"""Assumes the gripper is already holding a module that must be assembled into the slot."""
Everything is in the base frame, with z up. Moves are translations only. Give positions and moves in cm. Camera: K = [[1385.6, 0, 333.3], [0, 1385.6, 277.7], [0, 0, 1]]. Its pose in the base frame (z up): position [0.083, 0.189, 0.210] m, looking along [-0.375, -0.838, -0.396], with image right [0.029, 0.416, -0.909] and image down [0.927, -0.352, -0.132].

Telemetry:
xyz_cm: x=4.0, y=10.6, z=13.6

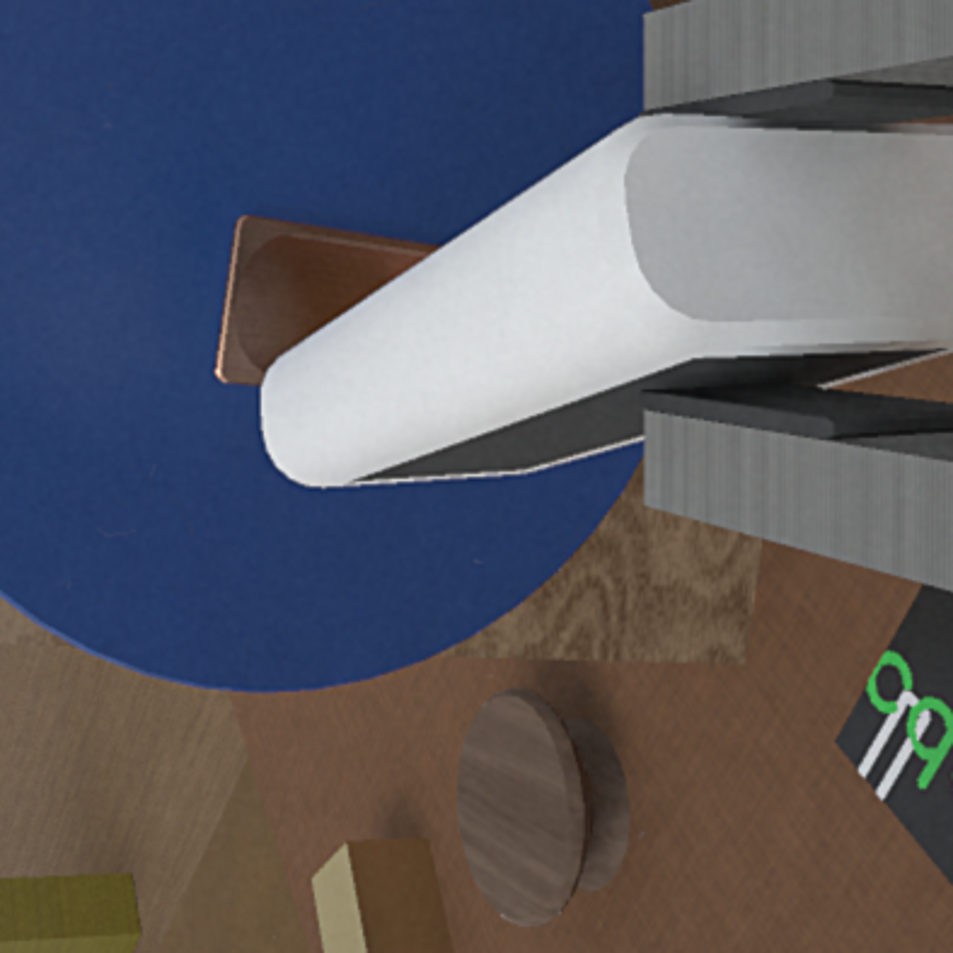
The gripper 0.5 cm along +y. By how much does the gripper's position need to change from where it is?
x=0.0, y=0.5, z=0.0

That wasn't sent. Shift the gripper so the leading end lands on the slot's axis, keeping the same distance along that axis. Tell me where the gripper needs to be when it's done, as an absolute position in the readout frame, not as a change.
x=3.0, y=11.0, z=12.8
